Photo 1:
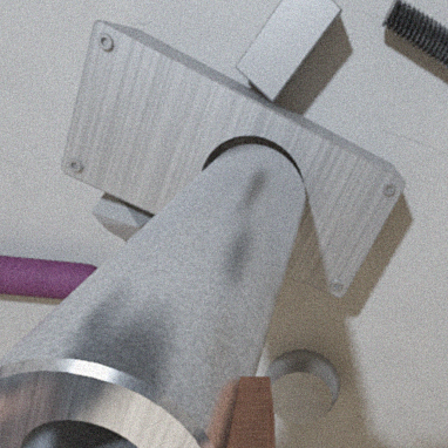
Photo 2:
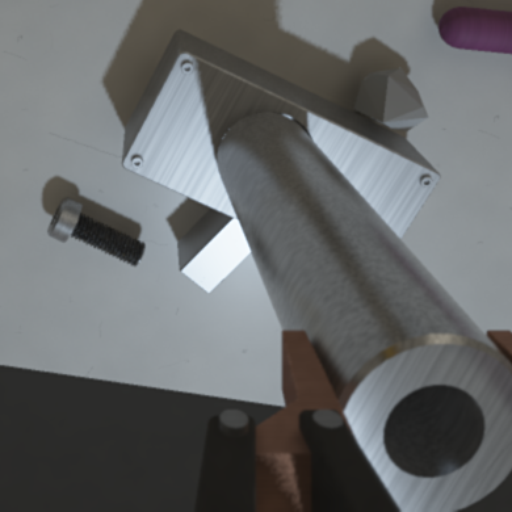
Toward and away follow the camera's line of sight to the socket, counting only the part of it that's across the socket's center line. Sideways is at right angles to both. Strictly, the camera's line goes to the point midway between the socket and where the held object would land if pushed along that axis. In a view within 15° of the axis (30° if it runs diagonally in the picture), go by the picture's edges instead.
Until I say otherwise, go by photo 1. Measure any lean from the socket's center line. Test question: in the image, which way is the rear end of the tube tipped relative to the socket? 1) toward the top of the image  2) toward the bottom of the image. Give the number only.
2
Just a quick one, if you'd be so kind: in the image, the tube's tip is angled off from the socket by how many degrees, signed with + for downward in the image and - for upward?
-4°
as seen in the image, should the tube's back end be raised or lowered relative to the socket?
it should be raised.
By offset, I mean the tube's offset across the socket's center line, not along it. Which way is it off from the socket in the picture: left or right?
Right
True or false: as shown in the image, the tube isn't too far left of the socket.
True
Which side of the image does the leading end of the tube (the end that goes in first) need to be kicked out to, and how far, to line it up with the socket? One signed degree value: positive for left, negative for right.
3°
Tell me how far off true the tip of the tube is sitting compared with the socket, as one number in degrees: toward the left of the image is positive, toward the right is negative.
-3°
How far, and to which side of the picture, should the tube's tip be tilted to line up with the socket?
3° to the left
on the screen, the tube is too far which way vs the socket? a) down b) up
a
